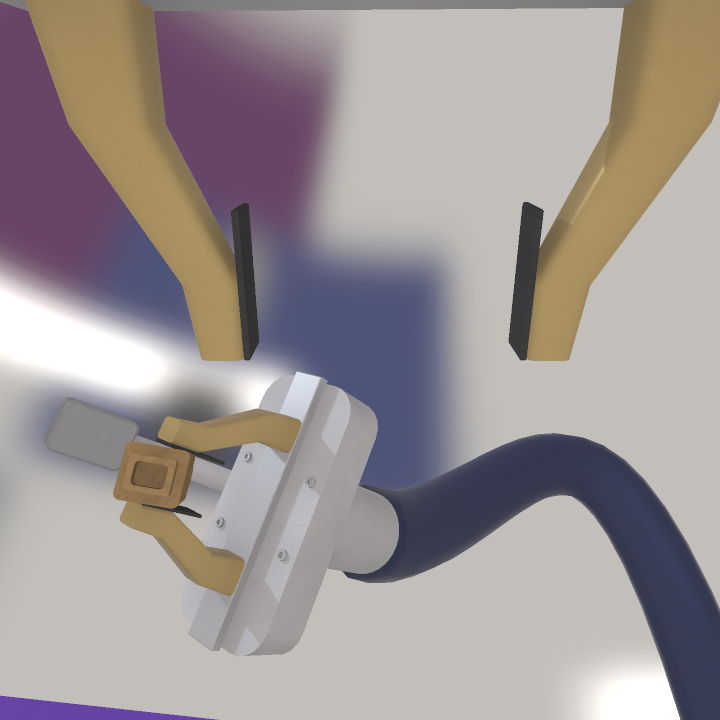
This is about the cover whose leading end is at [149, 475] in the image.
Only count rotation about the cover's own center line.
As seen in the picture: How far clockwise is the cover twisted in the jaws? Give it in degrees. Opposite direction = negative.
-10
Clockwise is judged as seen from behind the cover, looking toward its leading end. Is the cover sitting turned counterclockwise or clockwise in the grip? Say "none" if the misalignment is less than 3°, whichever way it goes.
Clockwise
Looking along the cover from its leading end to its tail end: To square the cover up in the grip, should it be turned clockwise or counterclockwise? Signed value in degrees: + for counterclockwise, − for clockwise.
-10
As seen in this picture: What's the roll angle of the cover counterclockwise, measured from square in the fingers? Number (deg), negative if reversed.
+10
